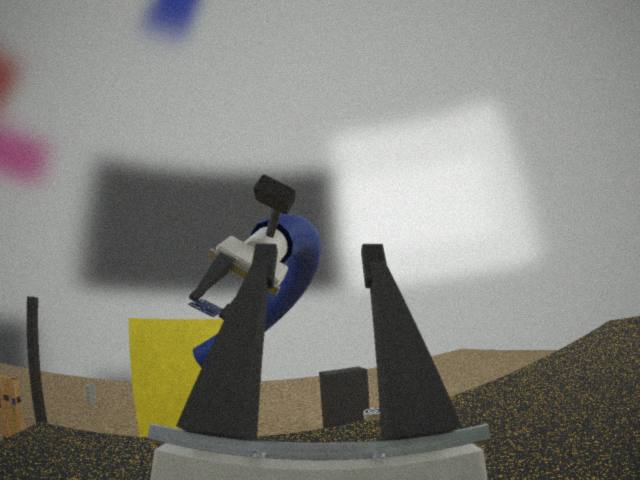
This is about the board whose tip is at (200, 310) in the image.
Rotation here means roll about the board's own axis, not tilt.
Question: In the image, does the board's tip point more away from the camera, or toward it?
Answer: toward

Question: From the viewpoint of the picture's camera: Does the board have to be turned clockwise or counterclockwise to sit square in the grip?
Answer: clockwise

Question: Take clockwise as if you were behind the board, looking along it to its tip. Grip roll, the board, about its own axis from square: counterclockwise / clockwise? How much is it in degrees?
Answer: clockwise, 4 degrees
